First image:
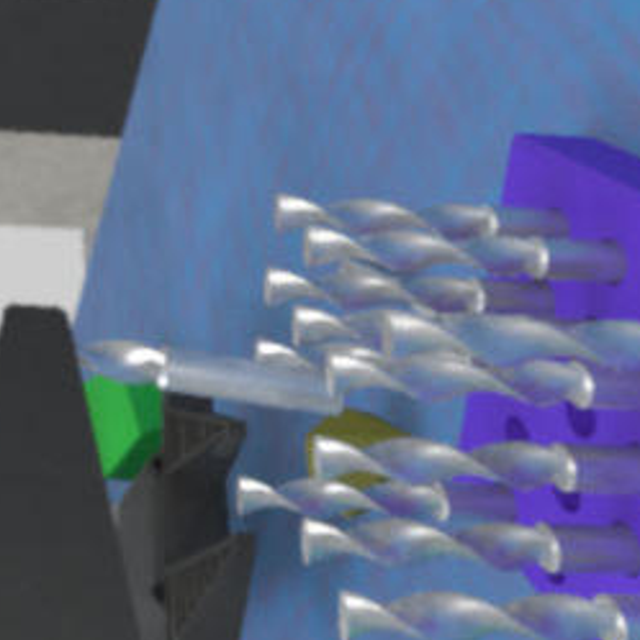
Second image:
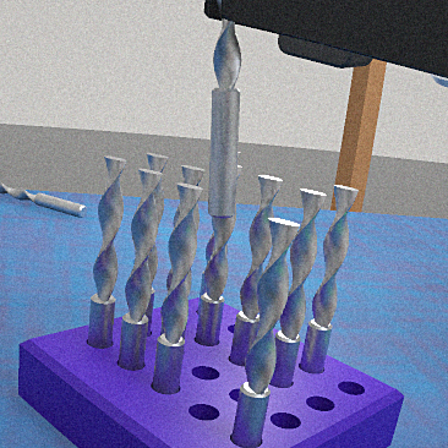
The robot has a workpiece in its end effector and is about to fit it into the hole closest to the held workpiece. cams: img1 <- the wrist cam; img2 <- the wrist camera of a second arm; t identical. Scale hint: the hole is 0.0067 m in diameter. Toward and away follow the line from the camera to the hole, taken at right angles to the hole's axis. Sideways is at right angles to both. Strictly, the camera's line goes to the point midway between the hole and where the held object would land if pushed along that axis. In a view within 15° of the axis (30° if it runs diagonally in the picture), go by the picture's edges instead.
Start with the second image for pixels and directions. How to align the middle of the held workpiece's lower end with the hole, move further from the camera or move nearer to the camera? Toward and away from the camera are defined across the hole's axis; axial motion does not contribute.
nearer
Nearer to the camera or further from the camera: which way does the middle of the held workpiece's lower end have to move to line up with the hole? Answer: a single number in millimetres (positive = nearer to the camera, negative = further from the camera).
1.2
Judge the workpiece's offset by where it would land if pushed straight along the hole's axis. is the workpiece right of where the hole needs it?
no
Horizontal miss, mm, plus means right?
-1.3 mm
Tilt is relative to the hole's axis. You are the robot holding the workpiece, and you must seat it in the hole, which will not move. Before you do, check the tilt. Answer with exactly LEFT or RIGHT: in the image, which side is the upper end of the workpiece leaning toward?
LEFT
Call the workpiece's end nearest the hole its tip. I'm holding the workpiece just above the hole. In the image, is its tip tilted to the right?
Yes
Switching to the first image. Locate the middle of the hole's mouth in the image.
(580, 414)
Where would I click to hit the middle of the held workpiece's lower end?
(339, 394)
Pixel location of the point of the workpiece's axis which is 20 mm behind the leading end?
(208, 374)
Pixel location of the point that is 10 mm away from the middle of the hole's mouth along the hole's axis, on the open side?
(517, 412)
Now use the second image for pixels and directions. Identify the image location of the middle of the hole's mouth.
(205, 372)
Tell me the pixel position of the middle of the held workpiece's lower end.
(221, 215)
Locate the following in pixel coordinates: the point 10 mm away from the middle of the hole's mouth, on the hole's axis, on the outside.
(211, 334)
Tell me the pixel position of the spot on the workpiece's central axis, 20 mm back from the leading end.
(225, 123)
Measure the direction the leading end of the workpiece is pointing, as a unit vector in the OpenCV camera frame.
[-0.03, 0.97, 0.24]
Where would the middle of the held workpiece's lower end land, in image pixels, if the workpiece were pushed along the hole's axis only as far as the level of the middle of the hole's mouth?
(200, 369)
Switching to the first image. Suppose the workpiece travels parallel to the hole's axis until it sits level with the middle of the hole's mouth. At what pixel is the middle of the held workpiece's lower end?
(582, 404)
